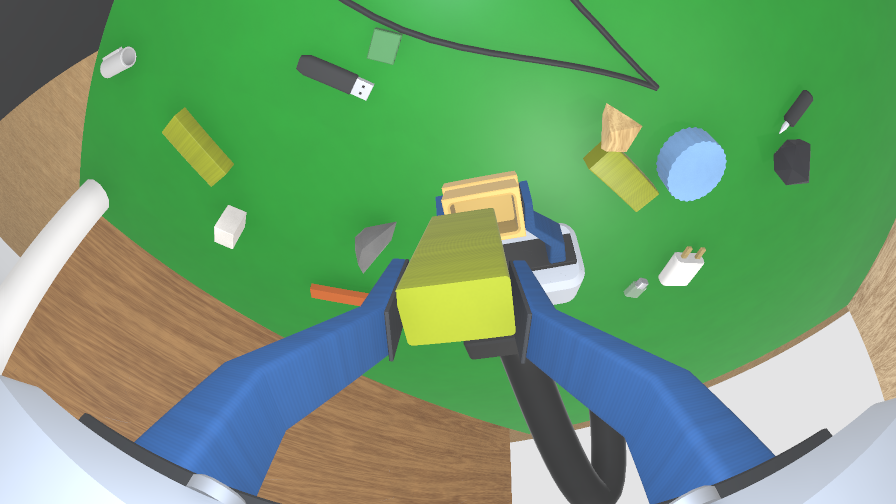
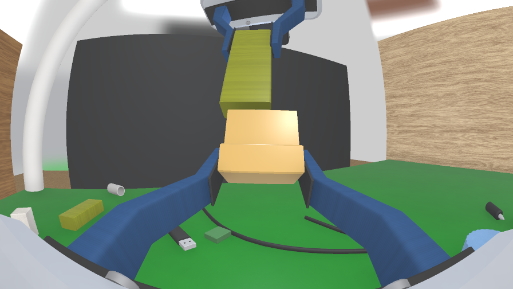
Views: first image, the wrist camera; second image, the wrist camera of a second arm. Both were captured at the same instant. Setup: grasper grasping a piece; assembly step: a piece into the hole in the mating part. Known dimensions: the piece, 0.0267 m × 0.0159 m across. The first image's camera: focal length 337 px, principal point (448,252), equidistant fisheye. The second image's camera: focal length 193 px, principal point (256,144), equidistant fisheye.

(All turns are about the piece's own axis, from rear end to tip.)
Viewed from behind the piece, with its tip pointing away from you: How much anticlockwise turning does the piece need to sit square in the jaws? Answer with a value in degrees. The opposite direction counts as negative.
-10

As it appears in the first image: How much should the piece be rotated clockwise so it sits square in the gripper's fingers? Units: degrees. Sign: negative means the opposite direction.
+10
